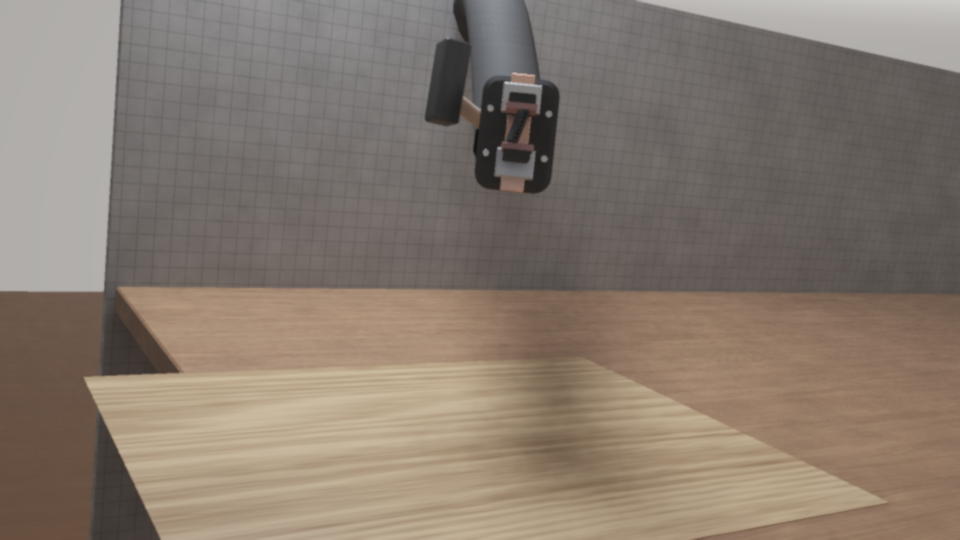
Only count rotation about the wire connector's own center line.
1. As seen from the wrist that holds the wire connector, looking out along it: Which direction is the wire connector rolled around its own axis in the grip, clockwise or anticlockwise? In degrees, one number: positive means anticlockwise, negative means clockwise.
16
